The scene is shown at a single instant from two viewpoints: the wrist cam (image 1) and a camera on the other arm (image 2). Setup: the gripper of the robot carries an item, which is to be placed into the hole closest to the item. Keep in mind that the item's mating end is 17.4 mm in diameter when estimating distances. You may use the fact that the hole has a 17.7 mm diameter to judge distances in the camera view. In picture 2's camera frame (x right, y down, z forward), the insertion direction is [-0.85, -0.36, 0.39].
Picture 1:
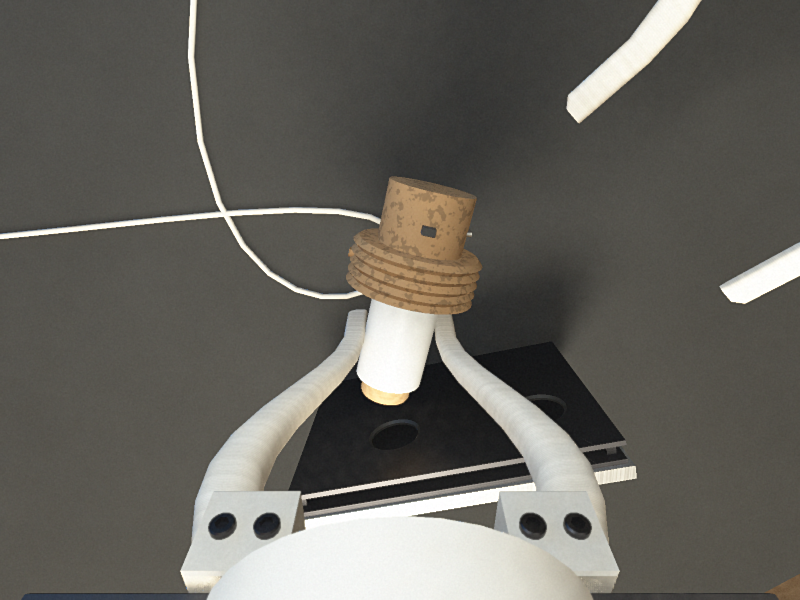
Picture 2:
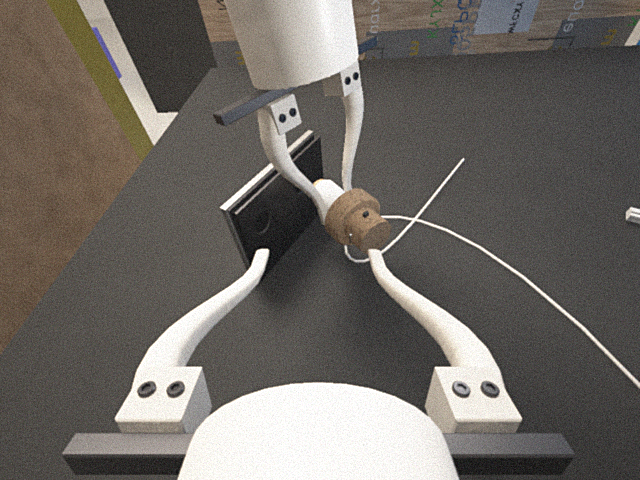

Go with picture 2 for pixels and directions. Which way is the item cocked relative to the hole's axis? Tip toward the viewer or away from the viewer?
away

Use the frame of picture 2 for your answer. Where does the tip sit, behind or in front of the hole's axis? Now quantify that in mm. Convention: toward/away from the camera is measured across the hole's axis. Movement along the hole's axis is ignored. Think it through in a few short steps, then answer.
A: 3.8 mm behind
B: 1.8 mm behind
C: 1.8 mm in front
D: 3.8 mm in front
Picture 2: tip at (318, 188), hole at (301, 183)
Picture 1: tip at (384, 391), hole at (394, 433)
Let g be the gap along the axis, d the offset away from picture 2's camera, and s the offset downward in picture 2
s ≈ -0.9 mm
In picture 2 it looks 15.4 mm out along the axis: 0.87 g + 0.5 d = 15.4
In picture 1 it looks 0.3 mm across the axis (right is positive): -0.58 d + 0.82 s = 0.3
Solving: g = 18.7 mm, d = -1.8 mm
Answer: C

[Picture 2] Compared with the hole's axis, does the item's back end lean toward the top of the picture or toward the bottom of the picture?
down
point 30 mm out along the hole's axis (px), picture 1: (376, 362)
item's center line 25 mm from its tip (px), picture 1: (399, 329)
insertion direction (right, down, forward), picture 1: [0.21, 0.94, 0.28]
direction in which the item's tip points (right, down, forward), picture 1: [-0.21, 0.92, 0.33]
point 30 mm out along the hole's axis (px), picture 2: (330, 193)
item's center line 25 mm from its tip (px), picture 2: (335, 203)
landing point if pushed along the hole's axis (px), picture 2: (300, 182)
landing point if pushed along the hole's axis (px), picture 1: (395, 436)

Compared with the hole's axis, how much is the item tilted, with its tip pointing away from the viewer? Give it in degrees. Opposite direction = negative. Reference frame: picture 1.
+7
